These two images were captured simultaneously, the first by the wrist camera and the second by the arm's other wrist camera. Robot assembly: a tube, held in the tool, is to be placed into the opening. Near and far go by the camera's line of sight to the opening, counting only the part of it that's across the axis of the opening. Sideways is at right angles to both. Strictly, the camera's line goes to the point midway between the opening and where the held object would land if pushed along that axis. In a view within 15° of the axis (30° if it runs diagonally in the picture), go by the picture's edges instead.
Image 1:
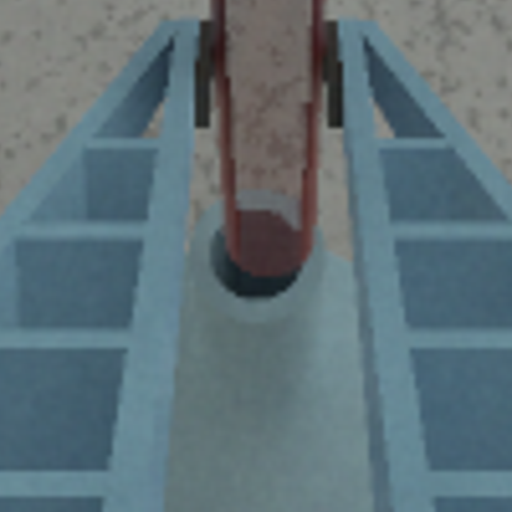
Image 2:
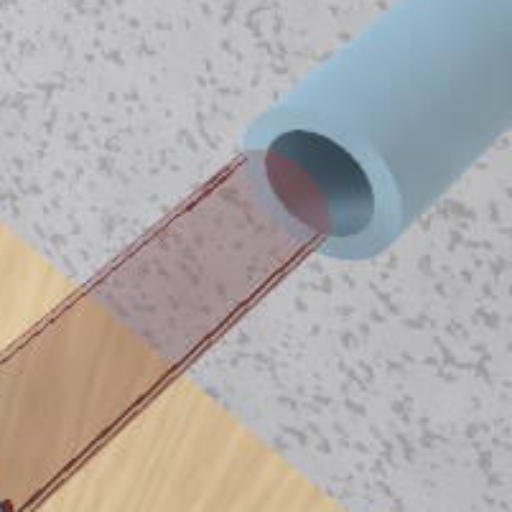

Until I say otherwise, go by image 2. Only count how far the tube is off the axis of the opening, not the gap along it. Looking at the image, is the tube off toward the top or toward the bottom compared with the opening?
It's off toward the top of the image.
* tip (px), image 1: x=269, y=233
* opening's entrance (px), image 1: x=257, y=253
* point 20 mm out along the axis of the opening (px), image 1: x=256, y=181
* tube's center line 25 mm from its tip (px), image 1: x=269, y=135
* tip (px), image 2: x=277, y=200
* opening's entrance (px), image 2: x=318, y=183
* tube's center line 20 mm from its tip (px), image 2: x=140, y=321
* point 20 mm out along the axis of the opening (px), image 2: x=189, y=299
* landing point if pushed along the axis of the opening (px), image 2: x=312, y=169
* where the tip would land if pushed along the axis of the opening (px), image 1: x=269, y=252
